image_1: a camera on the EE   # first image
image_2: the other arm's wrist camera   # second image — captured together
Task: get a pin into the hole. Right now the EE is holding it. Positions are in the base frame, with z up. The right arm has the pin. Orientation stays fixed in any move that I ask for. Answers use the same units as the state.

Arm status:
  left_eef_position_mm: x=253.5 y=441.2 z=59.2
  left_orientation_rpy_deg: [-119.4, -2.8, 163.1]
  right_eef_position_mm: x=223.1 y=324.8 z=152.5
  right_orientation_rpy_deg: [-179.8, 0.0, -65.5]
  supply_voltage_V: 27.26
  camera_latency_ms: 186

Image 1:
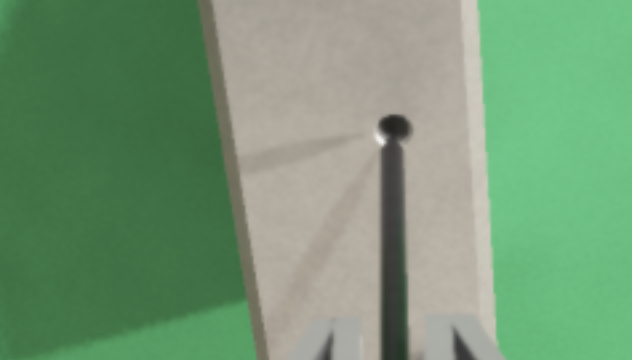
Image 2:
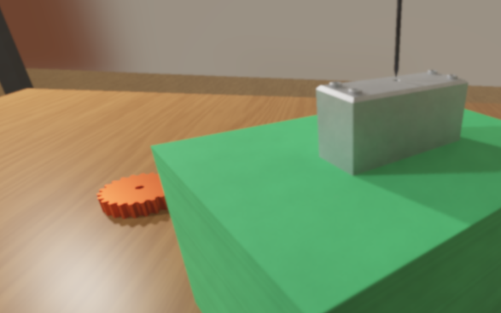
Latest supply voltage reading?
27.26 V
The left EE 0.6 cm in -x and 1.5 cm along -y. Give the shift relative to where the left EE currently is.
x=-6.0 y=-15.0 z=0.0
